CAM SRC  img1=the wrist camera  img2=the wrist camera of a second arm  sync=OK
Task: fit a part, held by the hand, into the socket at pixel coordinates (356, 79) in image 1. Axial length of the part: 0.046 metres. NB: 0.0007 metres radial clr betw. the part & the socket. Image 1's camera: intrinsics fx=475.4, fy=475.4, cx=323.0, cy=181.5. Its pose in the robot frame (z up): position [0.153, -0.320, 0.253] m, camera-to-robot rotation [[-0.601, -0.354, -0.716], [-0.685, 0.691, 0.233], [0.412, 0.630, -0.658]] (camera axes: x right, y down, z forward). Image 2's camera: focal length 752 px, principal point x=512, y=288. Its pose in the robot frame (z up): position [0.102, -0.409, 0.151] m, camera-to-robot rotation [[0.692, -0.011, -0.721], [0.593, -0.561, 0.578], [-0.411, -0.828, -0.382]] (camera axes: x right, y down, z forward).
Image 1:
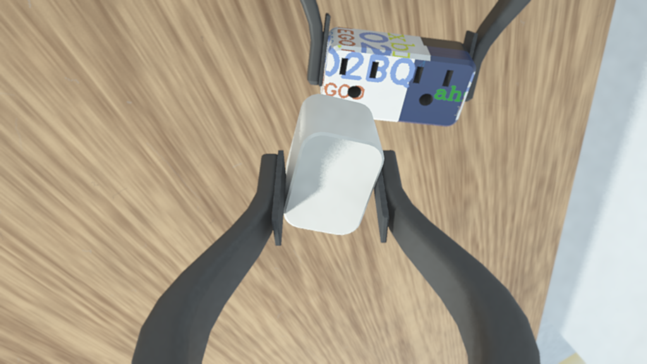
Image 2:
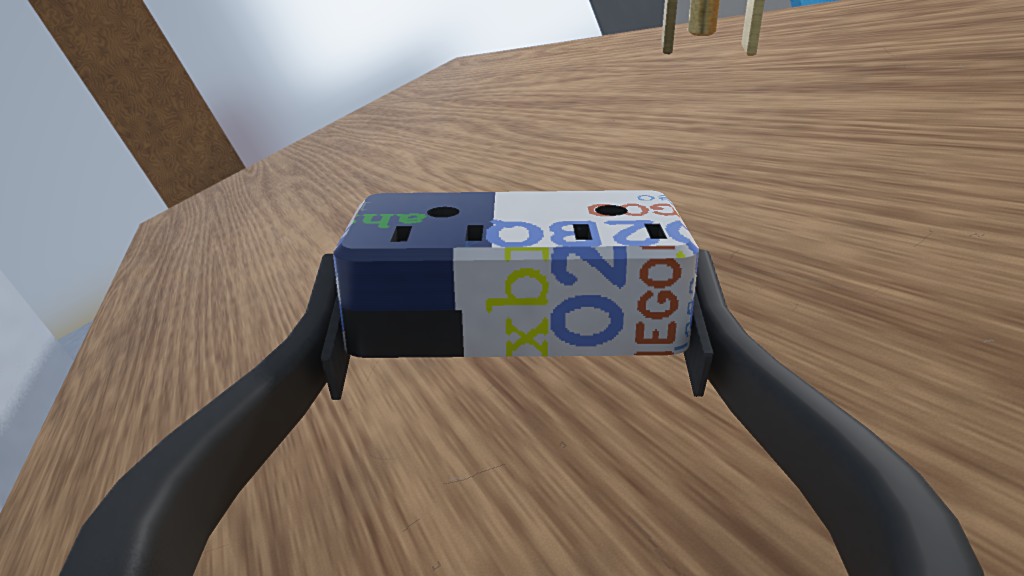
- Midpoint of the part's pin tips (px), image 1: x=325, y=119
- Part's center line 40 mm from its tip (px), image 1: x=331, y=177
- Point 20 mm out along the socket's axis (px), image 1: x=360, y=104
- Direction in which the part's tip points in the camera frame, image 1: [-0.04, -0.55, 0.83]
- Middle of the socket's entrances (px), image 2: x=615, y=221
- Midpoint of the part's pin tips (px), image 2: x=704, y=42
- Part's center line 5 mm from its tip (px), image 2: x=708, y=10
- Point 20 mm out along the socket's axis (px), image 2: x=620, y=109
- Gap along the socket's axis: 30.5 mm
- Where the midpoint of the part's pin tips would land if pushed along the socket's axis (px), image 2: x=688, y=217
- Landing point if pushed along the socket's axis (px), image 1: x=324, y=79

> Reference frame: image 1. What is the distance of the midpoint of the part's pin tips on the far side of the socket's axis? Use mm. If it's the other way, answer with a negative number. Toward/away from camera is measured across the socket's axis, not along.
-1.6

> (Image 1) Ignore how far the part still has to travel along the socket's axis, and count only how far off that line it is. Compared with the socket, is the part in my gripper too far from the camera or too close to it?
It's too close to the camera.

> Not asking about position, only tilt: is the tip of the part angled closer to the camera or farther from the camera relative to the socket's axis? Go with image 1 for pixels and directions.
Farther

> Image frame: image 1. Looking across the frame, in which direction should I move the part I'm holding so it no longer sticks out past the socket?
To the right.

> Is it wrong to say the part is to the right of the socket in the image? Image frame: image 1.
Yes

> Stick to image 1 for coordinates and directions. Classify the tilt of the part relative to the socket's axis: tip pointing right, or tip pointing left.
Left

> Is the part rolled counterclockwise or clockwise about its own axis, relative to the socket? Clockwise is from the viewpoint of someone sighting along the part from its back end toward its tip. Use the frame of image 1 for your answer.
Clockwise

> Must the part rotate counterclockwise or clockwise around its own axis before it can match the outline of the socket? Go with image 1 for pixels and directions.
Counterclockwise
